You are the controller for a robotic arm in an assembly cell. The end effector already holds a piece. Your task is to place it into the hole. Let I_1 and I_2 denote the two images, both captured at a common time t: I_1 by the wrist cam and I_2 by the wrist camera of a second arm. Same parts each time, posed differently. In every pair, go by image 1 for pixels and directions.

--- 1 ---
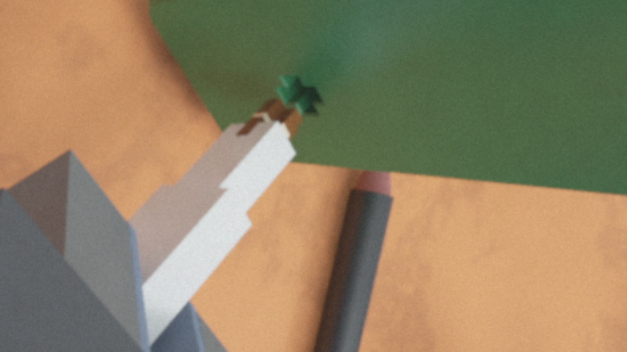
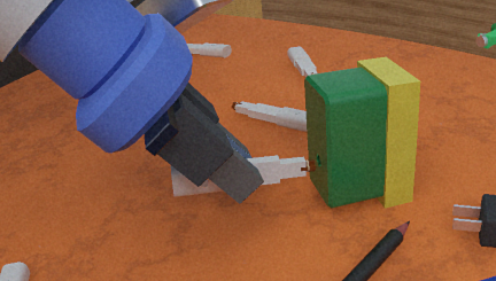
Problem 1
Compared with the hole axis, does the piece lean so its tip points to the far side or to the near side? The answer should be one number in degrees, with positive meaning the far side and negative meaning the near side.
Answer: 6
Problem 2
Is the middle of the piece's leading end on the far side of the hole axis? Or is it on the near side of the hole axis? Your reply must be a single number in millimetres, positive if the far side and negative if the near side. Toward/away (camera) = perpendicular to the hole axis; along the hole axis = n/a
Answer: 2.0

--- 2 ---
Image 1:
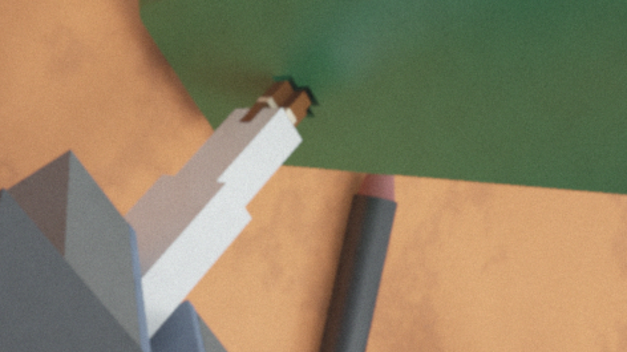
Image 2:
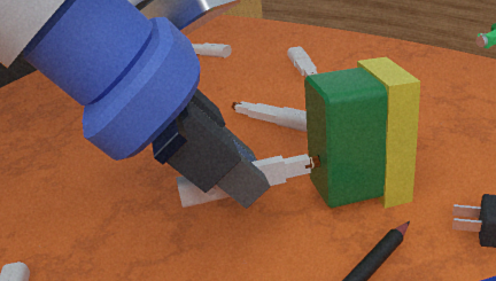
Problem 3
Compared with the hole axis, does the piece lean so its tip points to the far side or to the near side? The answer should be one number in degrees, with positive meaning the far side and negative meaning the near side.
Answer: 0
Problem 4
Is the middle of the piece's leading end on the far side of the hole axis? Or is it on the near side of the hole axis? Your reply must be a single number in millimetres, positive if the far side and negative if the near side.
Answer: 0.2

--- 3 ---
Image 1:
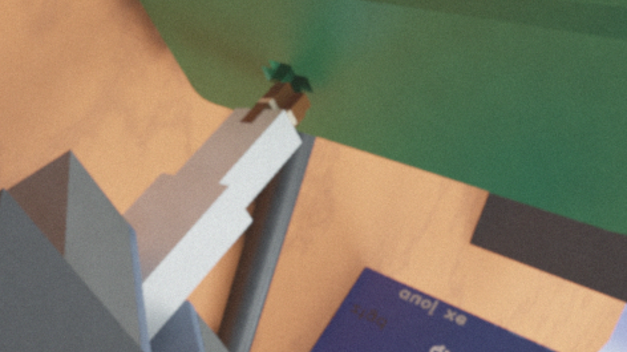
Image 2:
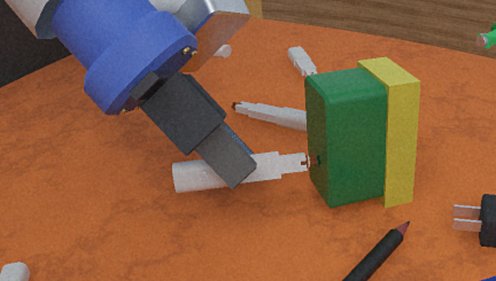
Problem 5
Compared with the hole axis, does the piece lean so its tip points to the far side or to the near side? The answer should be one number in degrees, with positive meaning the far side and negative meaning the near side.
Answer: 9
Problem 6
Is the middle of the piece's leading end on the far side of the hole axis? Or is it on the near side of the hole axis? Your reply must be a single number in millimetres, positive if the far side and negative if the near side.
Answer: 0.3

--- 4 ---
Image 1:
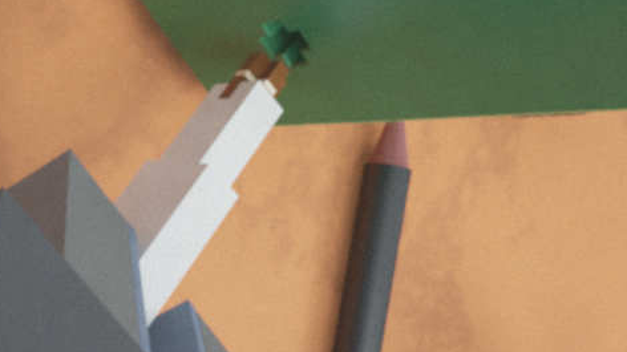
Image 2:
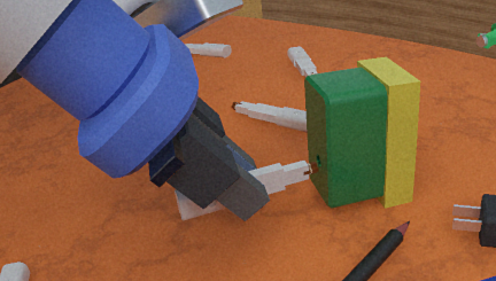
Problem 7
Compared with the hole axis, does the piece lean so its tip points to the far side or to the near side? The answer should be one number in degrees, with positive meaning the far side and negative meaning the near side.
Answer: -2
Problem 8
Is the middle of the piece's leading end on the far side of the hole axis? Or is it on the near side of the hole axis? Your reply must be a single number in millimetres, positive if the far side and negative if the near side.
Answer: 3.1

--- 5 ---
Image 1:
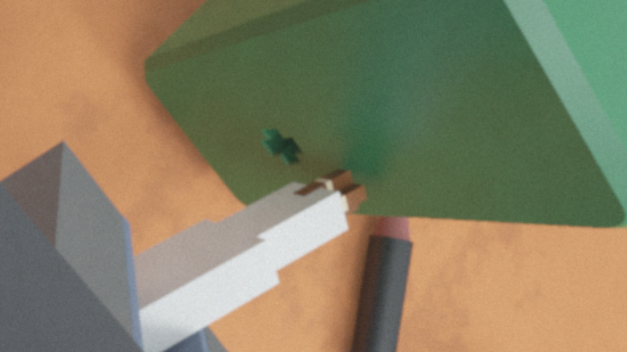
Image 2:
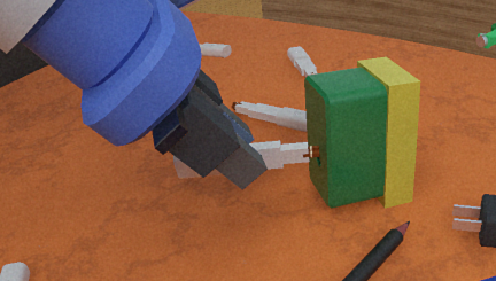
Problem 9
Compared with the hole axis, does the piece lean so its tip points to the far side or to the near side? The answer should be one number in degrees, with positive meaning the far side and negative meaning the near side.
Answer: 7
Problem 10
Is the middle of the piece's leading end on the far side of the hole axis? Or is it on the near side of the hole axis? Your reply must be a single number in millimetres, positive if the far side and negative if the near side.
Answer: -5.2

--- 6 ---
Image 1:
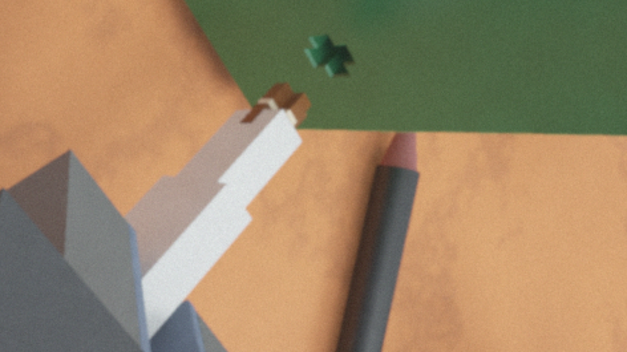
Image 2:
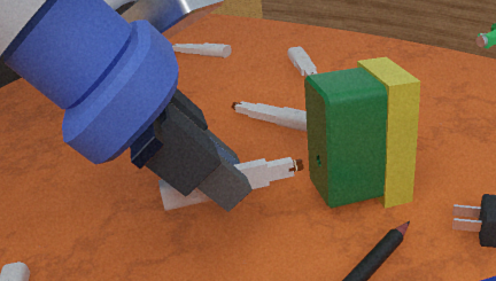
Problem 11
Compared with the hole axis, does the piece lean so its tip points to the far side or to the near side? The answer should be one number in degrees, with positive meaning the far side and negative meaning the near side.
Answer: 0
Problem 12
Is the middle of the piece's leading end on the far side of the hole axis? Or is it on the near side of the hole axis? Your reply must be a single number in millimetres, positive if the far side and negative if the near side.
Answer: 0.0
